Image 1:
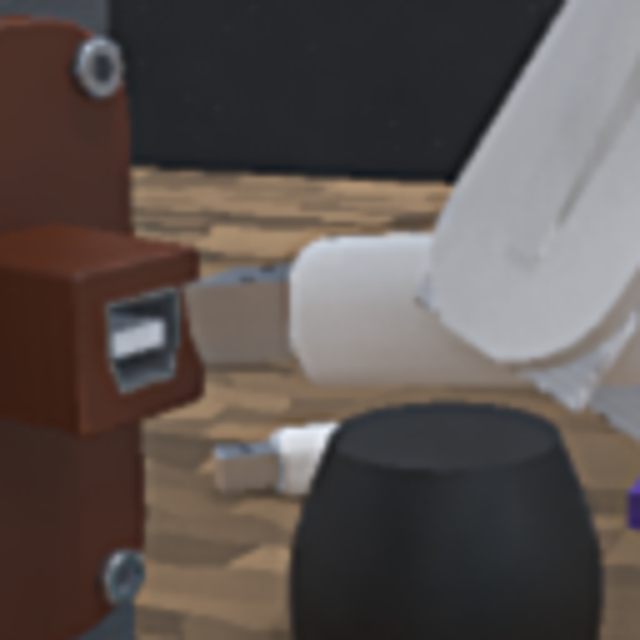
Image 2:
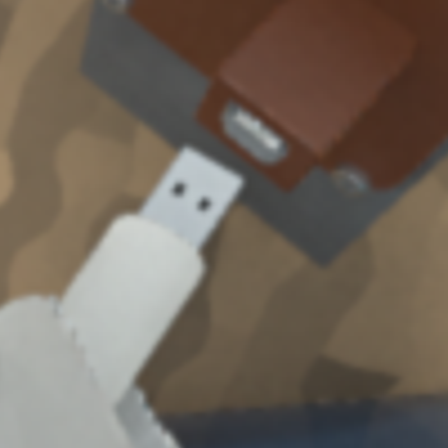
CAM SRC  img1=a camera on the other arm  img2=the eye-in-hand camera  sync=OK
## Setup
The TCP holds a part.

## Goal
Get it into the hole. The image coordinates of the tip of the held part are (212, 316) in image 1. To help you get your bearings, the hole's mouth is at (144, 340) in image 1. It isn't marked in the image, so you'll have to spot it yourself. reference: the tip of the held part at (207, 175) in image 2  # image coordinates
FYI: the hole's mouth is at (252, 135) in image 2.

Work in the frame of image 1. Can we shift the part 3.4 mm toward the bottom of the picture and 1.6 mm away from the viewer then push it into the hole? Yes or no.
No. Swing the part's back end 10 degrees toward the bottom of the picture and 6 degrees toward the viewer, pivoting on its tip. Then make that move, and guide it straight in.
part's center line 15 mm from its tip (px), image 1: (352, 311)
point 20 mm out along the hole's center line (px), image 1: (305, 372)
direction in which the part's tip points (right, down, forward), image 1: [-0.89, 0.03, 0.46]
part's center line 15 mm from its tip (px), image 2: (145, 267)
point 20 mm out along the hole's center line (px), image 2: (149, 246)
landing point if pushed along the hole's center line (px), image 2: (256, 123)
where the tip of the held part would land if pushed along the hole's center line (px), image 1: (139, 302)
